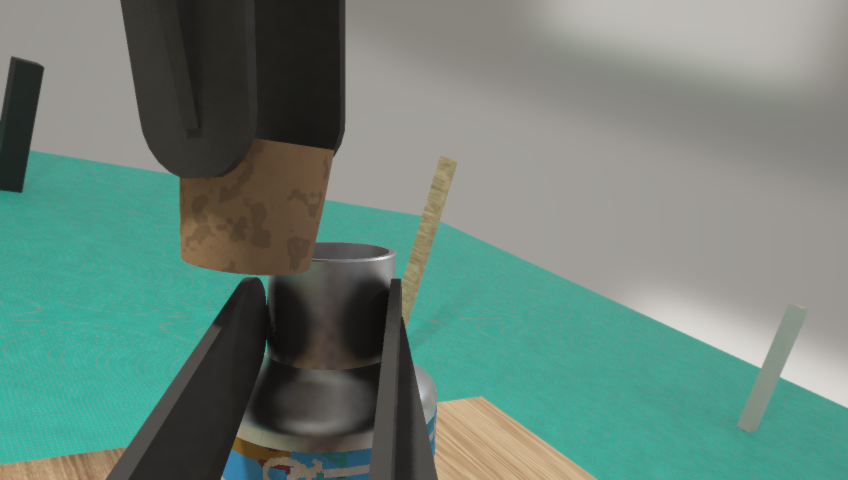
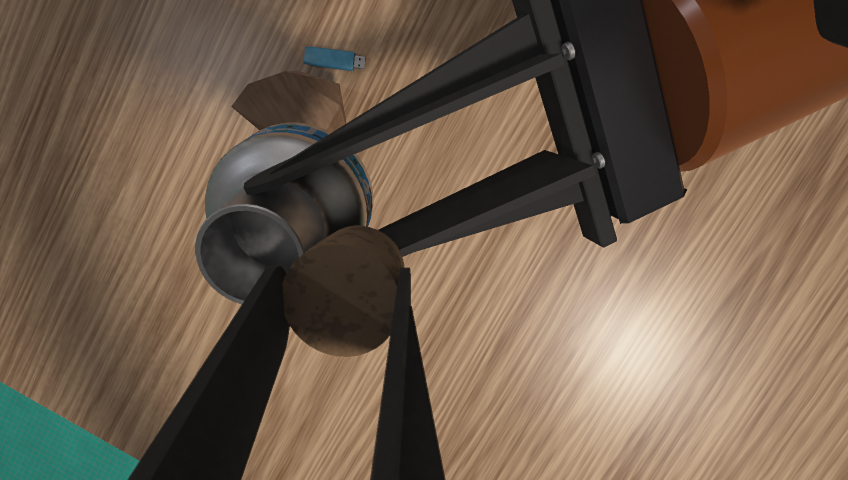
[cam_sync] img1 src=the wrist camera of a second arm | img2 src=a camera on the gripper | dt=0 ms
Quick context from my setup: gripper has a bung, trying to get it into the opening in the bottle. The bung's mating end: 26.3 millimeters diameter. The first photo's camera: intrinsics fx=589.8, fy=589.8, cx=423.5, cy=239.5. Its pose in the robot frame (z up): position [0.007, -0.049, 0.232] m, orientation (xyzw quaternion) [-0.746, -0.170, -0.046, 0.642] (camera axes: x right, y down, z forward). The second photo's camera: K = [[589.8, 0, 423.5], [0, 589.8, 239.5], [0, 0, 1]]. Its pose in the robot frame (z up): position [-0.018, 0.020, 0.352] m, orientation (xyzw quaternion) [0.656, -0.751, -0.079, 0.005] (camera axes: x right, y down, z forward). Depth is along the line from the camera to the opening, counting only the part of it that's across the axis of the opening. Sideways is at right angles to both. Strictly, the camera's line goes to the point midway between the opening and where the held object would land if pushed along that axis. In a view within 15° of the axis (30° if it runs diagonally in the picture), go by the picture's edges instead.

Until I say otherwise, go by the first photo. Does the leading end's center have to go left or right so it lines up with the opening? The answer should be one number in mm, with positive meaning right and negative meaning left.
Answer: 17.9

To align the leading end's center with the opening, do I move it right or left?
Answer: right

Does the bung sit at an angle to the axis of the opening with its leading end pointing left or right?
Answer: left

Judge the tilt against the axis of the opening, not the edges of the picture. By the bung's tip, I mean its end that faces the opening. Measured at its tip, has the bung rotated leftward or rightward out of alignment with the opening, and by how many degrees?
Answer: Leftward, 6°

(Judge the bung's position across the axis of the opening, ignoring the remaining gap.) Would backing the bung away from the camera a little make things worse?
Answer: No

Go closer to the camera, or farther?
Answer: Farther.
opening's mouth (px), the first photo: (332,250)
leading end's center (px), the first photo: (247,261)
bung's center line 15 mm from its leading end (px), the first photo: (255,184)
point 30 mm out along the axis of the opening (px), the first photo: (335,123)
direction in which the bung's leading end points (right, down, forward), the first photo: [-0.14, 0.98, 0.12]
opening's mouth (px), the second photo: (249,257)
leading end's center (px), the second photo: (360,268)
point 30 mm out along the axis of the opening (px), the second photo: (206,311)
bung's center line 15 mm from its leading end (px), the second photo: (348,288)
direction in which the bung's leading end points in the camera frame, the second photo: [0.10, -0.28, 0.95]
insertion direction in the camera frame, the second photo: [0.06, -0.37, 0.93]
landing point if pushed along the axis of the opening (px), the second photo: (361,266)
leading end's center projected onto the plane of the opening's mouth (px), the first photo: (247,268)
